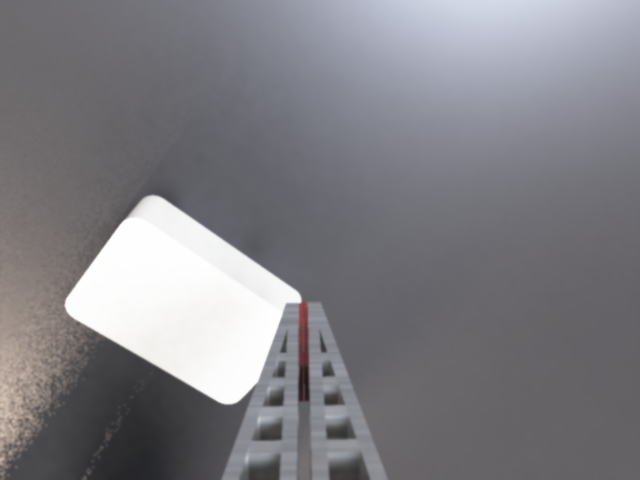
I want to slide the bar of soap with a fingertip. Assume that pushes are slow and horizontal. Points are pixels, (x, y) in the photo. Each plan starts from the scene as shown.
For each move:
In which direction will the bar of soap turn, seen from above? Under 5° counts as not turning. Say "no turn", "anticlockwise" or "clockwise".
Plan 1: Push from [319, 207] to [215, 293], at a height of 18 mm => no turn
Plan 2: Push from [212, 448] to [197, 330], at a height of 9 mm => anticlockwise
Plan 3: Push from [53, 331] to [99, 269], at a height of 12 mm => clockwise
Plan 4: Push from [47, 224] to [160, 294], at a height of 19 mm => no turn
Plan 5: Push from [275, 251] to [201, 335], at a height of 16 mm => clockwise
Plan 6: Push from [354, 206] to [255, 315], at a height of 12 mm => clockwise
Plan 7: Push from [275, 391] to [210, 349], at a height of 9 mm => clockwise
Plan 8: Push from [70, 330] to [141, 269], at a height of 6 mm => clockwise
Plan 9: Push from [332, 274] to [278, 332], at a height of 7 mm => clockwise
